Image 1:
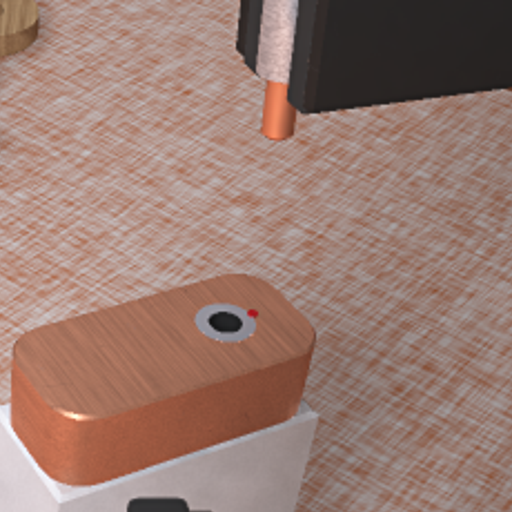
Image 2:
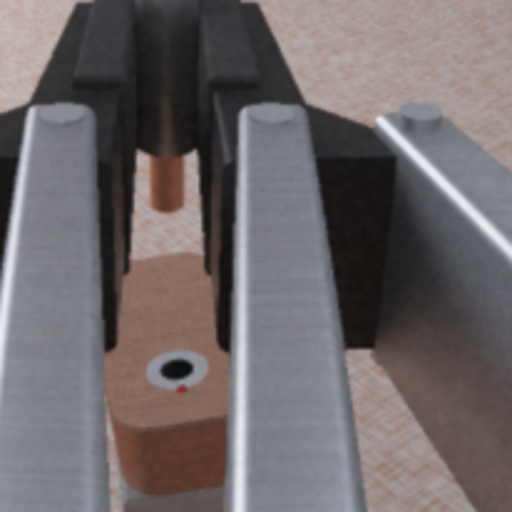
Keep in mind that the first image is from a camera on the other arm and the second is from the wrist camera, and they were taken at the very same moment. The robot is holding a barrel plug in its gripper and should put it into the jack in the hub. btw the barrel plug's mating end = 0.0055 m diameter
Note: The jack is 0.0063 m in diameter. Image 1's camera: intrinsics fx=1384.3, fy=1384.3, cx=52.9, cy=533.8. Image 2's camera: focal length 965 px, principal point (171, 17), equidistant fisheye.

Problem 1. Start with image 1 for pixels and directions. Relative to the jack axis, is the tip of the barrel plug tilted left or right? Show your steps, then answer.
Tip at (276, 136)
20 mm back along its center line: (291, 15)
If it were straight, that would be at (299, 21)
The difference has a component of 8.4 px left
At about 6.46 px/mm, that's 8.4 / 6.46 = 1.3 mm
Its tail end leans asin(1.3 / 20) = 4° that way, so its tip points right
=> right
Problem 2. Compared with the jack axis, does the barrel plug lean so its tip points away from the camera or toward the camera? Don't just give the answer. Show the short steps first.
If it were straight, the barrel plug would be seen about 60° from end-on
It's seen about 65° from end-on
Its tail end leans 65 - 60 = 5° away from the camera, so its tip points toward the camera
=> toward
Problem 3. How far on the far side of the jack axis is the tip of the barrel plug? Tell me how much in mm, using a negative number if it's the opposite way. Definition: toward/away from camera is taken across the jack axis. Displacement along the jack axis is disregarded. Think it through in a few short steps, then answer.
Image 1: tip at (276, 136), jack at (225, 322)
Image 2: tip at (167, 208), jack at (177, 369)
Let g be the gap along the axis, d the offset away from image 1's camera, and s the offset to the right in image 1
s ≈ 2.7 mm
In image 1 it looks 31.4 mm out along the axis: 0.8 g + 0.61 d = 31.4
In image 2 it looks 25.2 mm out along the axis: 0.78 g - 0.37 d - 0.51 s = 25.2
Solving: g = 36.1 mm, d = 4.2 mm
=> 4.2
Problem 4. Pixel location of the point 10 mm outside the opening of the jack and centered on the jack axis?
(233, 277)
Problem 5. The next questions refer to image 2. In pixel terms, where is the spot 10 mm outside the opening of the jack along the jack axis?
(170, 325)
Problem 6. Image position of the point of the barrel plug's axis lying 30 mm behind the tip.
(167, 25)
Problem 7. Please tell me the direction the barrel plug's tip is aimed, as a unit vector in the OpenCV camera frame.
[0.00, 0.95, 0.31]
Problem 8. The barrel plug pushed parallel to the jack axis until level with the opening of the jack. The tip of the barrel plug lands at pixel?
(190, 384)
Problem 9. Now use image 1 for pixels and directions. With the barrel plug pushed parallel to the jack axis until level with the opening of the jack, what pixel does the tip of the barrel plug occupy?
(242, 310)
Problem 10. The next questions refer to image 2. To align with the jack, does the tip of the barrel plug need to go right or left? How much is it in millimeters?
left, 2.0 mm
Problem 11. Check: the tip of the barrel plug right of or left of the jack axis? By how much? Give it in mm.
right, 2.0 mm
